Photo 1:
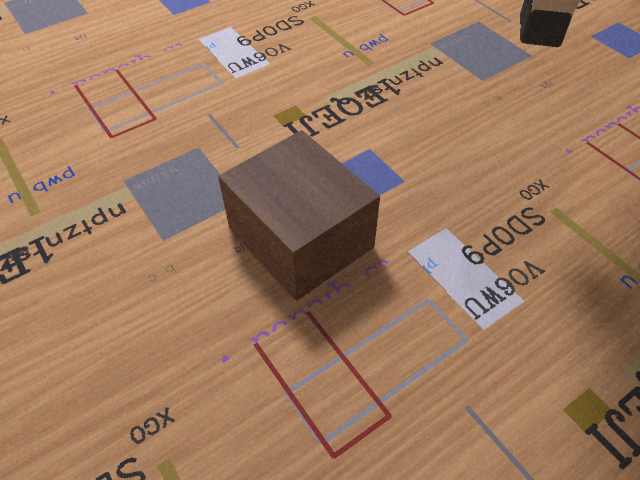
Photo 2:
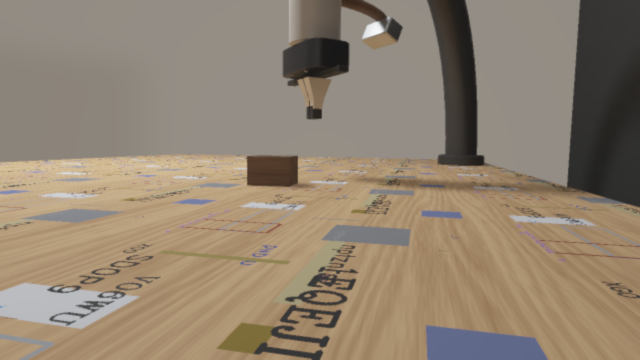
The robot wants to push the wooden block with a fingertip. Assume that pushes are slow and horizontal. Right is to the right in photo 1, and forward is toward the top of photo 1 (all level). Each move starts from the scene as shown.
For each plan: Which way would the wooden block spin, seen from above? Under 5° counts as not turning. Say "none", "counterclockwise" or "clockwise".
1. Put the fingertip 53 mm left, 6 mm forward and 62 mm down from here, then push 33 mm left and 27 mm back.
counterclockwise
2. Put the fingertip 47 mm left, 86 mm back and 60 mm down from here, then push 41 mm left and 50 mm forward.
clockwise
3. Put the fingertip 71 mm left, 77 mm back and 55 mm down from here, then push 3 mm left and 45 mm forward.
clockwise
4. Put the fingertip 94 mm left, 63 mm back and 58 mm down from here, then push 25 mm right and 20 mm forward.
counterclockwise
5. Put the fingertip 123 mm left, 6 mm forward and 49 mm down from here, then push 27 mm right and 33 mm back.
counterclockwise
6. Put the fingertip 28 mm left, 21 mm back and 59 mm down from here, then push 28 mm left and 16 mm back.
clockwise
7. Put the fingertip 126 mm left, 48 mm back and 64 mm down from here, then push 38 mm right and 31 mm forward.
clockwise
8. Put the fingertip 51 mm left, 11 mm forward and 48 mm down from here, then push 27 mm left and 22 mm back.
counterclockwise
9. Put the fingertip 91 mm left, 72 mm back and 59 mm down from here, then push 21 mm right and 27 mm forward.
counterclockwise
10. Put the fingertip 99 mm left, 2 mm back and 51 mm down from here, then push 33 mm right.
clockwise
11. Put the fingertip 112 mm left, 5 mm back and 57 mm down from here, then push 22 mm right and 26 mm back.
counterclockwise
